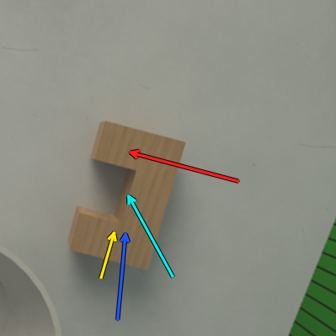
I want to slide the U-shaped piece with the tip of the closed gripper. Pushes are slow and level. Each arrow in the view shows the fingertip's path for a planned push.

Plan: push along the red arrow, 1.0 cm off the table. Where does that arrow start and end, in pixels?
From (237, 181) to (130, 152)

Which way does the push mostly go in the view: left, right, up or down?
left

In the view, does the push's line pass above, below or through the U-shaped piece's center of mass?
Above it

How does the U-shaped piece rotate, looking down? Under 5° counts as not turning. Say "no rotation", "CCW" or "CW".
CCW
